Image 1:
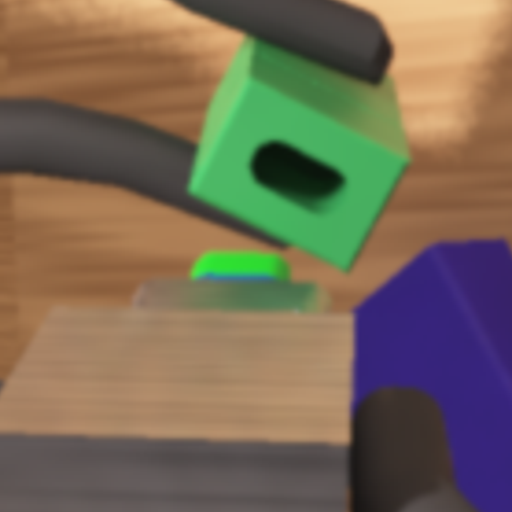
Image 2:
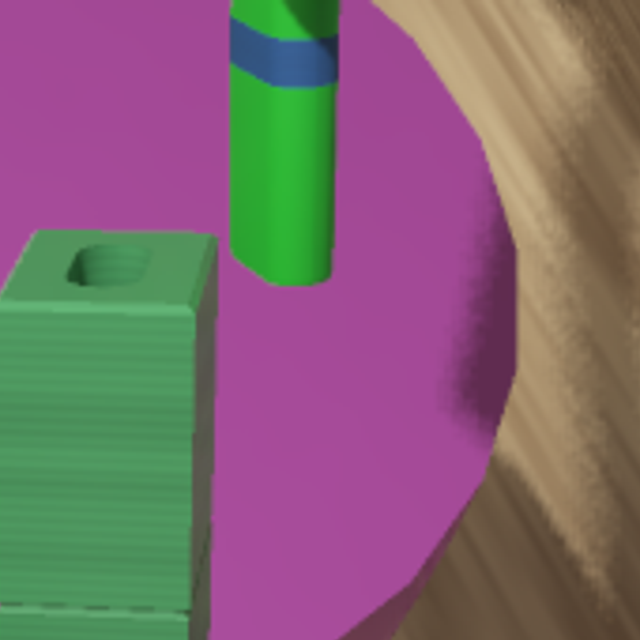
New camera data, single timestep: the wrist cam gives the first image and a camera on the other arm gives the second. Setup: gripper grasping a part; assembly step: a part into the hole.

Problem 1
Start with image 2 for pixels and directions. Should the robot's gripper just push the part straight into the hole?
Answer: Not yet. Swing the part's rear end 2.1° away from the viewer, pivoting on its tip. Roll it 26.3° clockwise, as seen from its rear end. Move the part 9 mm to the left and 1 mm away from the viewer. Then slide it straight in.
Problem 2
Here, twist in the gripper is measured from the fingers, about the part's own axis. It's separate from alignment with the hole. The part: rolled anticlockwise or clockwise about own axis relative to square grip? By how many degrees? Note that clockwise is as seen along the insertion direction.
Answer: 0.0°
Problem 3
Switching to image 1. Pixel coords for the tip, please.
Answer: x=242, y=273
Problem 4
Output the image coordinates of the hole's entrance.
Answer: x=298, y=177
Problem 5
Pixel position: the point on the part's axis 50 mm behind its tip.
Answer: x=201, y=422
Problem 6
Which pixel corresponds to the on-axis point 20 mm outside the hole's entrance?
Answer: x=297, y=228
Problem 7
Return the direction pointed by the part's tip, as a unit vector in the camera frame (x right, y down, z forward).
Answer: [0.13, -0.34, 0.93]
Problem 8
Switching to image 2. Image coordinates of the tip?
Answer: x=280, y=265
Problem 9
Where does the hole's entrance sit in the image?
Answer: x=109, y=265
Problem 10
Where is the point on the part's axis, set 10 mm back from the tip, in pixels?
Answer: x=283, y=62
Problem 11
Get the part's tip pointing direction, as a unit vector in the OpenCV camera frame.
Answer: [0.05, 0.86, 0.51]
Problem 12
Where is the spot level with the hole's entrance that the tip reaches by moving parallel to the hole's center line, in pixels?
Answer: x=280, y=270
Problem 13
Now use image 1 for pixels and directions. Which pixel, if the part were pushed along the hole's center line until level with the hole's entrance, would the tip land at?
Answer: x=242, y=273
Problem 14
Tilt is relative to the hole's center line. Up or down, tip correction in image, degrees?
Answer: Up 2.0°
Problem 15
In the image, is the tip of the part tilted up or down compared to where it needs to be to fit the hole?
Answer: down
